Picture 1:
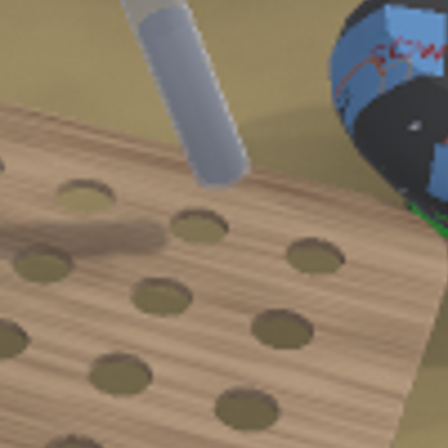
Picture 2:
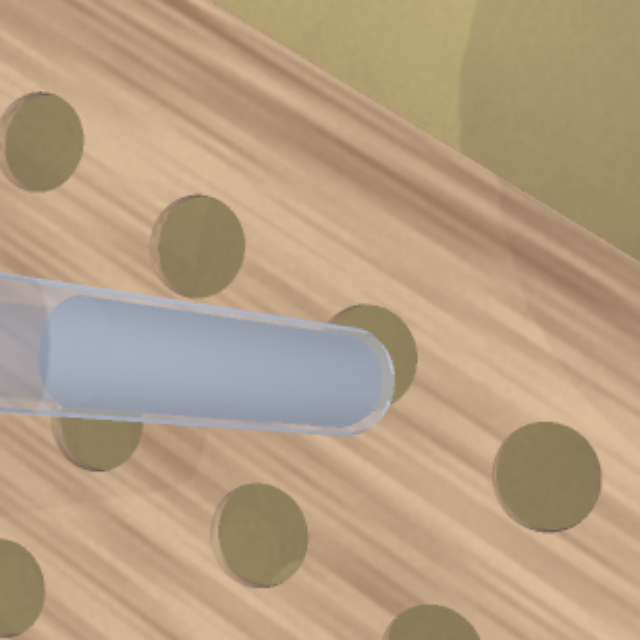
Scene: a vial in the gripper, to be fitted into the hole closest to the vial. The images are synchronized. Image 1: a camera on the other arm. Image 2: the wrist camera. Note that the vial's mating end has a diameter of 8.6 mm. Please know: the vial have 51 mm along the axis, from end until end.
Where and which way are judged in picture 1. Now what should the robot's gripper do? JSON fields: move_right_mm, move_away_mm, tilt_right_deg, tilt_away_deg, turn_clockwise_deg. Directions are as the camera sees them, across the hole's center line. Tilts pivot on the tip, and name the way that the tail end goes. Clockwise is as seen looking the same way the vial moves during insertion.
{"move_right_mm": -3.0, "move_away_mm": 0.8, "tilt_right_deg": 24, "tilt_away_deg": 2, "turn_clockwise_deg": 0}
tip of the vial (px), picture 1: (224, 174)
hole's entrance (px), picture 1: (198, 226)
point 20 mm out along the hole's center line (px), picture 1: (210, 119)
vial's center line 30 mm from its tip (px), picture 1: (158, 13)
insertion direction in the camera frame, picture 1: [-0.12, 0.83, 0.54]
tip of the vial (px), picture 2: (356, 382)
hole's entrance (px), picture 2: (365, 357)
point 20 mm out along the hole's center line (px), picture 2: (287, 363)
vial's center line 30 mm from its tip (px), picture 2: (54, 348)
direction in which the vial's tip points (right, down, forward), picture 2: [0.64, 0.10, 0.77]
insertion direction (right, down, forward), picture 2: [0.28, 0.00, 0.96]
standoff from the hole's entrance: 11 mm
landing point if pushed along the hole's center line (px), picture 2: (393, 378)
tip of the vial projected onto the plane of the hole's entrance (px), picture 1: (217, 231)
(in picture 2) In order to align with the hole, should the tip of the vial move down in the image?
no
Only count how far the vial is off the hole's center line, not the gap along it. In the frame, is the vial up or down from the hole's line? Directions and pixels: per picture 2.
It's down from the line in the frame.
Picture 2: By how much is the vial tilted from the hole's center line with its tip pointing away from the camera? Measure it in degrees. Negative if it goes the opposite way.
-23
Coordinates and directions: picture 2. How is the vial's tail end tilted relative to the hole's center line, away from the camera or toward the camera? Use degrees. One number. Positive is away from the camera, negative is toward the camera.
23
